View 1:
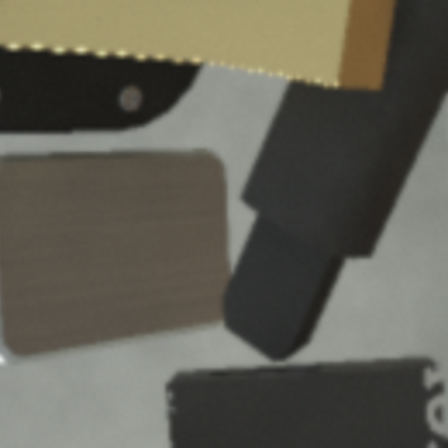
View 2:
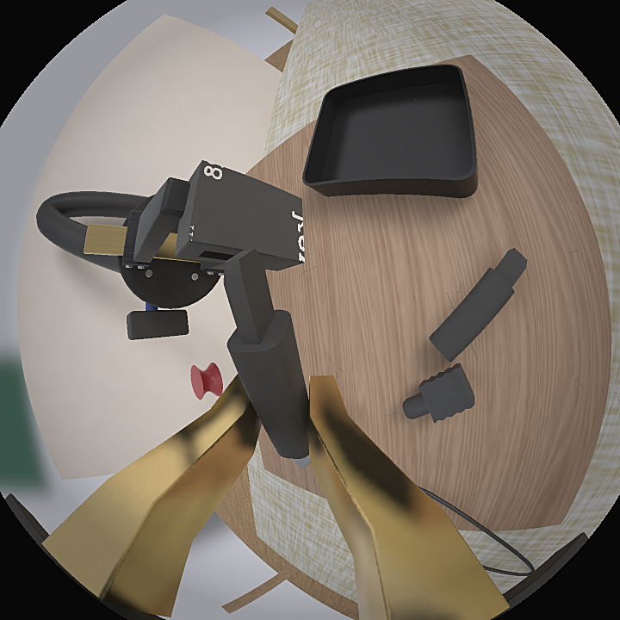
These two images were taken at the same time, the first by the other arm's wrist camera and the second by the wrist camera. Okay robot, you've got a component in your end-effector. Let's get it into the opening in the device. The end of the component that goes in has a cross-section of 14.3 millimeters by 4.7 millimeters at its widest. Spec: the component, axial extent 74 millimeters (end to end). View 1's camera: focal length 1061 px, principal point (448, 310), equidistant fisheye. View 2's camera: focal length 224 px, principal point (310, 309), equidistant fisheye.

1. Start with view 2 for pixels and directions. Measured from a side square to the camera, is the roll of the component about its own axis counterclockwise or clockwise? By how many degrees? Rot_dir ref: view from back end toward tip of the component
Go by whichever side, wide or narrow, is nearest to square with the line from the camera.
26 deg counterclockwise
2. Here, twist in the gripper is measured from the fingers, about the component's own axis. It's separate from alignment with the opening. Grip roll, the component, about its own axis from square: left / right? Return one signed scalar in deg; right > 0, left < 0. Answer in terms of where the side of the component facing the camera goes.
-6
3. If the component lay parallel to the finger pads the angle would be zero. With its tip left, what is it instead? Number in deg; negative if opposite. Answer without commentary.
8
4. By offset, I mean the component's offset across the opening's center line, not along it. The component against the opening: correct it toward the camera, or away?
away
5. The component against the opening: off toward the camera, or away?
toward the camera
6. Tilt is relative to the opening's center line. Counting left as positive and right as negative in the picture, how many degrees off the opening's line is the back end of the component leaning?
-15°
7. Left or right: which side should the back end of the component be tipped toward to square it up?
Left
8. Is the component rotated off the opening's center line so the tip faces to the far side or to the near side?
Near side
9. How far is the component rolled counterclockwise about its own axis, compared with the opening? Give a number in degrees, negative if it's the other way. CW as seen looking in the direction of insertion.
-34
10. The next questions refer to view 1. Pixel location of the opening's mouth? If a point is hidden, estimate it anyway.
(266, 370)
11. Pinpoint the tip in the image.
(255, 344)
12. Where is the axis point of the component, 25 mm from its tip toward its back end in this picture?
(319, 194)
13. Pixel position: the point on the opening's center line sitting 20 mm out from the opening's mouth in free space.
(258, 226)
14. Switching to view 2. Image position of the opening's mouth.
(226, 257)
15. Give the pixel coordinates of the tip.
(241, 254)
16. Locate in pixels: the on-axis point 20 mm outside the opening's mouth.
(226, 329)
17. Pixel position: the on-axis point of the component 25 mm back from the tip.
(264, 343)
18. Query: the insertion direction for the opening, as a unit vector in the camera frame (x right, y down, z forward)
[-0.05, -1.00, 0.06]
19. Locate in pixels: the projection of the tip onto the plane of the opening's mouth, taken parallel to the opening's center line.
(241, 243)
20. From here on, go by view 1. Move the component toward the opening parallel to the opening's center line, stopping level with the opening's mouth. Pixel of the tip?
(256, 362)
